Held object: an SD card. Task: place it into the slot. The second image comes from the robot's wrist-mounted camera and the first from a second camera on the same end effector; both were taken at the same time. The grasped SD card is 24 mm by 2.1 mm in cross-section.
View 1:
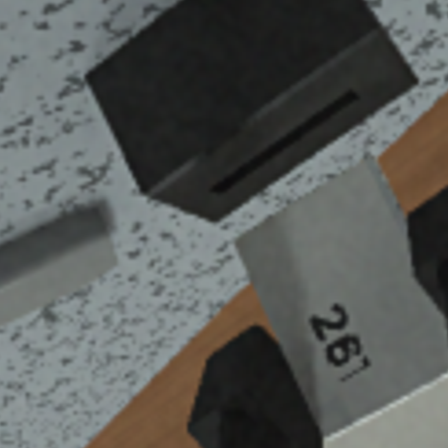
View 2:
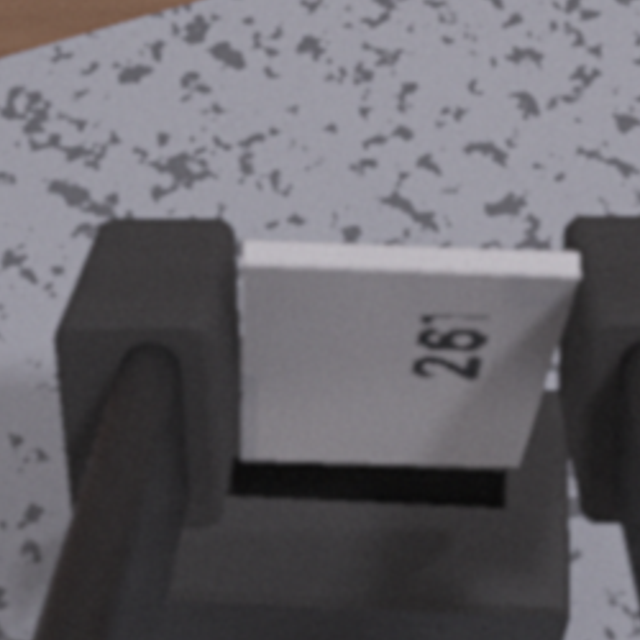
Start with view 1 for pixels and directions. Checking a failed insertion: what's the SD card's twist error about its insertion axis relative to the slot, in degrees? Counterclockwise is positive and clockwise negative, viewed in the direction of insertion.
3°
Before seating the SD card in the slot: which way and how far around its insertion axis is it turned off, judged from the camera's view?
counterclockwise 3°
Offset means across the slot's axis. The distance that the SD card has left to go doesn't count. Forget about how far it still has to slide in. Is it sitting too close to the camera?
Yes
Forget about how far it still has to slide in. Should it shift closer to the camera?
No
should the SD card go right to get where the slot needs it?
yes
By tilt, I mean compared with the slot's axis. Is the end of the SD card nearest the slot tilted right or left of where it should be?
right
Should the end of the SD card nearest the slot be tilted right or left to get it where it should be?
left
